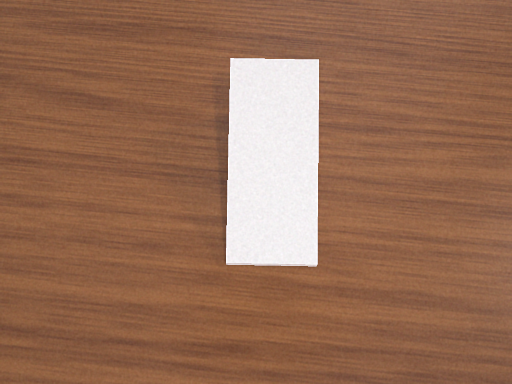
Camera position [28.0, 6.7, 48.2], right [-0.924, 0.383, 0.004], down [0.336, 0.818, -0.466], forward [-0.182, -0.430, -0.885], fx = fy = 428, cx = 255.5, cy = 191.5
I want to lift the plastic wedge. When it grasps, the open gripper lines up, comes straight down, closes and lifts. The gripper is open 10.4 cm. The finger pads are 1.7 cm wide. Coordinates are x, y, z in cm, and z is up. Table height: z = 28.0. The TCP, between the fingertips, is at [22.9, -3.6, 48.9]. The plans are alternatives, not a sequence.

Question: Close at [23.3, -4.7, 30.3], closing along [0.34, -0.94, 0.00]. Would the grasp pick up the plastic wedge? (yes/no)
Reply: no

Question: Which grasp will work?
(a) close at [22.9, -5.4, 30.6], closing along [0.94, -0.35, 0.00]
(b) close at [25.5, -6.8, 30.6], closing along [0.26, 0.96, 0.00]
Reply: (a)

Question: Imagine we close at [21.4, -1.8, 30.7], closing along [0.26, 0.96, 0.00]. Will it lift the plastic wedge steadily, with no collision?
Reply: No

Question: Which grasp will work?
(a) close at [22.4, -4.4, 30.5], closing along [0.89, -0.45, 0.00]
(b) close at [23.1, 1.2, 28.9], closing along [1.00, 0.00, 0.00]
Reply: (a)

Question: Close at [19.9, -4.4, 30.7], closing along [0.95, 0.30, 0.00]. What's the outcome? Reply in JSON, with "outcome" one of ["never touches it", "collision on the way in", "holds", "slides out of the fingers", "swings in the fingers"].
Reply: {"outcome": "slides out of the fingers"}

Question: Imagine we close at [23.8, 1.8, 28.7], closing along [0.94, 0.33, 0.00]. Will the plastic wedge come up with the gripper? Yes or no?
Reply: No

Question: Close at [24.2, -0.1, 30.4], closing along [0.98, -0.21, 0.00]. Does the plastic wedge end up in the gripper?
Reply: No
